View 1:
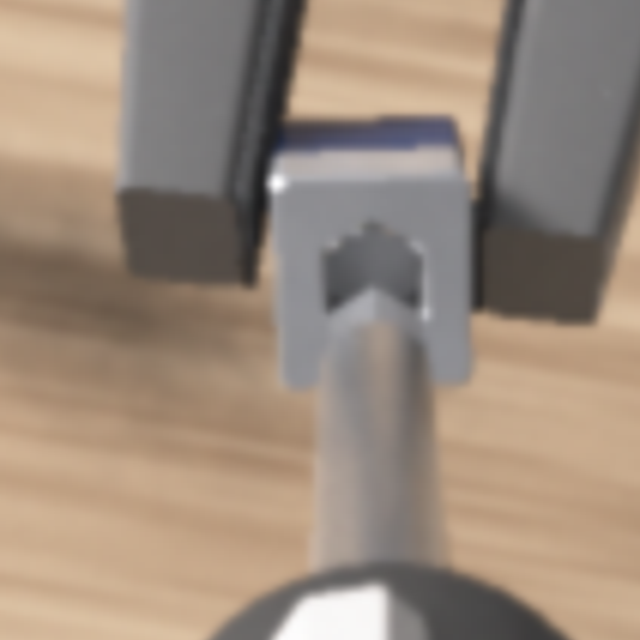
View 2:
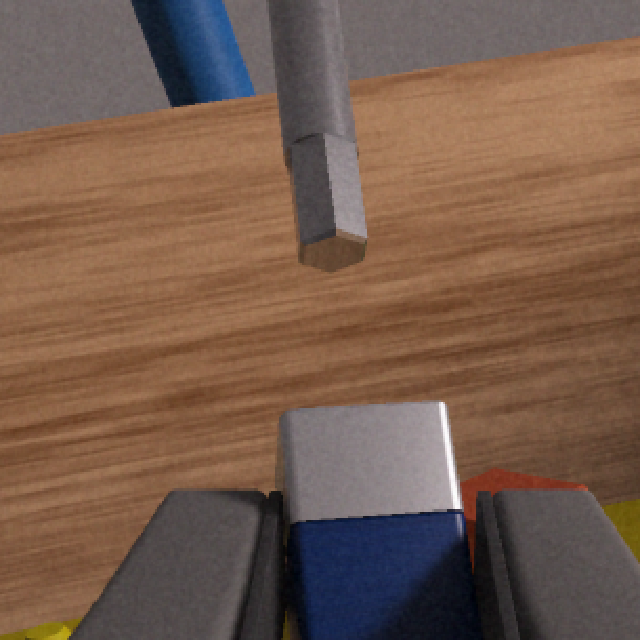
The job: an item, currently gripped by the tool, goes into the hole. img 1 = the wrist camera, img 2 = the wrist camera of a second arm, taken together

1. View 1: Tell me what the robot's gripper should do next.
It's lined up and straight, so slide it straight in.
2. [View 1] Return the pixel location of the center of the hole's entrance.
(373, 284)
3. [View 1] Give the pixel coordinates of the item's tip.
(374, 341)
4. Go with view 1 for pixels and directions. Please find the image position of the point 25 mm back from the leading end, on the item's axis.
(377, 442)
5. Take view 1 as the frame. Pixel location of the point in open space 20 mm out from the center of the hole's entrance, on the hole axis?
(374, 351)
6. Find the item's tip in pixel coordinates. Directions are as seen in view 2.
(333, 254)
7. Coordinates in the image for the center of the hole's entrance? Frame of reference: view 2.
(356, 440)
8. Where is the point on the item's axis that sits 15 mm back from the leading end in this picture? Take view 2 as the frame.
(315, 110)
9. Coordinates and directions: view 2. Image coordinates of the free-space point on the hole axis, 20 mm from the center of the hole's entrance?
(329, 227)
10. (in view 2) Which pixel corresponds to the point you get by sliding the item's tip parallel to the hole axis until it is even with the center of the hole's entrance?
(356, 440)
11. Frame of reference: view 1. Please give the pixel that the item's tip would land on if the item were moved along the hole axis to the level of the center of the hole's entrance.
(373, 284)
